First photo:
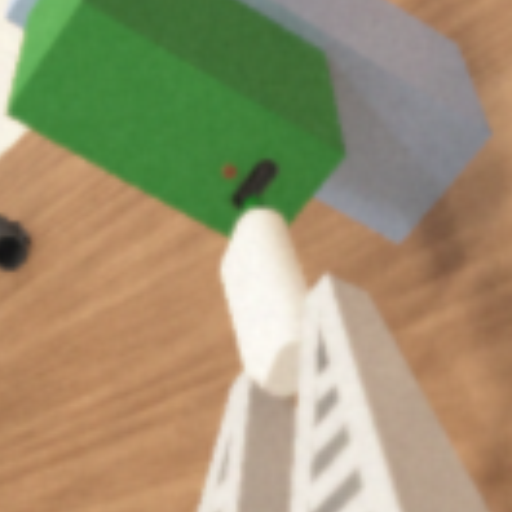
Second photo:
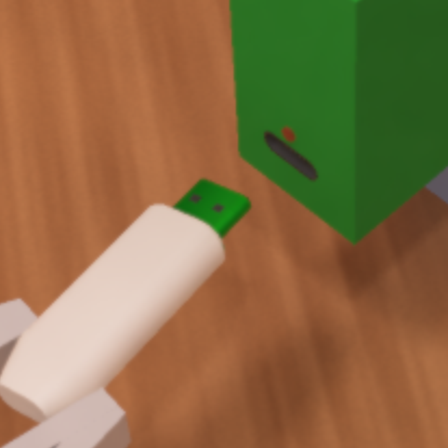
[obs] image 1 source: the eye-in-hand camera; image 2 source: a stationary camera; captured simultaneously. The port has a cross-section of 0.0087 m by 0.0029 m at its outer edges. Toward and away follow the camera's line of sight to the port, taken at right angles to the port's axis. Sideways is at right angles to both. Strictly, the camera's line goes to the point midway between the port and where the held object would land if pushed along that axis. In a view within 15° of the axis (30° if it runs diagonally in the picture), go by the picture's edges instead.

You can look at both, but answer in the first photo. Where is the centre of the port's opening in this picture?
[254, 184]
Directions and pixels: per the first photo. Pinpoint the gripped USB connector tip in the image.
[246, 222]
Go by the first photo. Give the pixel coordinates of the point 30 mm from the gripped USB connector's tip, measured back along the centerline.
[280, 340]
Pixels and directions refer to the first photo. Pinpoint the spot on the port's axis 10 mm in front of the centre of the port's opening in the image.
[258, 223]
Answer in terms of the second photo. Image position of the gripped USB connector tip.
[226, 192]
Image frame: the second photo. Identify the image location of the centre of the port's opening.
[290, 155]
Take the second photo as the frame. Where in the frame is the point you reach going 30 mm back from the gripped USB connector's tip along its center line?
[58, 366]
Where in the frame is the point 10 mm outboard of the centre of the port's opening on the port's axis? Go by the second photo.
[231, 202]
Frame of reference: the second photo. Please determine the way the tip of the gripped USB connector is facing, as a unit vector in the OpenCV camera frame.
[0.58, -0.60, 0.55]
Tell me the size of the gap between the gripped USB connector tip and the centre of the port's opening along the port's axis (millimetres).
10.2 mm
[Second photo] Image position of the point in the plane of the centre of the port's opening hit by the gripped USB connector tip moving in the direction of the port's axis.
[286, 145]
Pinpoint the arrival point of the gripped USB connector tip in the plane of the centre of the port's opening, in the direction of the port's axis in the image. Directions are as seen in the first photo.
[243, 182]
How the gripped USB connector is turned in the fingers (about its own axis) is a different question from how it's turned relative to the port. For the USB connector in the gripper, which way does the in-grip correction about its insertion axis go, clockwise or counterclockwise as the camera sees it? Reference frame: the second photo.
clockwise
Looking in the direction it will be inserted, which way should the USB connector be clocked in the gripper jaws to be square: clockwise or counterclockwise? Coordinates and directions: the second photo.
Clockwise
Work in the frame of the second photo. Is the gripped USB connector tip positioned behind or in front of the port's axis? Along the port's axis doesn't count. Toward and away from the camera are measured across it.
in front
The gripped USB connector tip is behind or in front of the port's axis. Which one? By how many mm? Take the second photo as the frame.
in front, 1.1 mm
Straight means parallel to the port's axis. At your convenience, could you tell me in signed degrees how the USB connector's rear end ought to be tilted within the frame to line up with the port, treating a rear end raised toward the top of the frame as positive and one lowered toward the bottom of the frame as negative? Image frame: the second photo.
+7°
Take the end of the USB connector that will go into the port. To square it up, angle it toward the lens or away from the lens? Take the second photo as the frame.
Toward the lens
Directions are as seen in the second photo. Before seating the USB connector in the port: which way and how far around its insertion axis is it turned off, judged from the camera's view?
counterclockwise 13°
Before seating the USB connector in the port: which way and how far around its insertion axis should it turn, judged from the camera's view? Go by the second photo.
clockwise 13°
